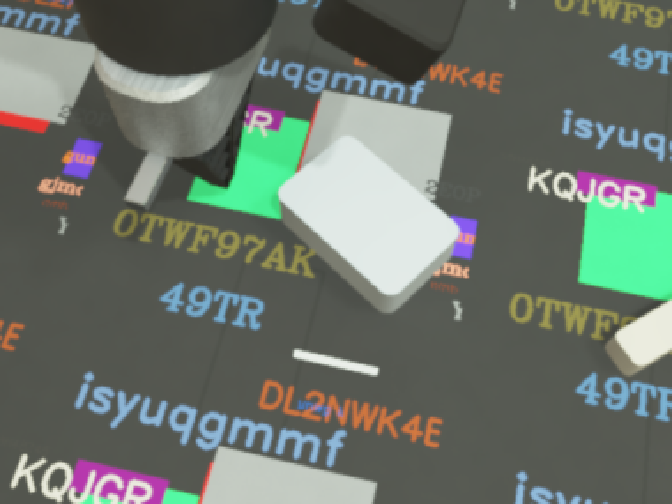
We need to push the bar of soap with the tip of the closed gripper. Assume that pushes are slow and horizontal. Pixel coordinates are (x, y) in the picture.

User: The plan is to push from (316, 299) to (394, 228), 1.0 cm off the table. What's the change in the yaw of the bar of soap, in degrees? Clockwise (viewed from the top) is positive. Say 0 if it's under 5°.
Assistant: -39
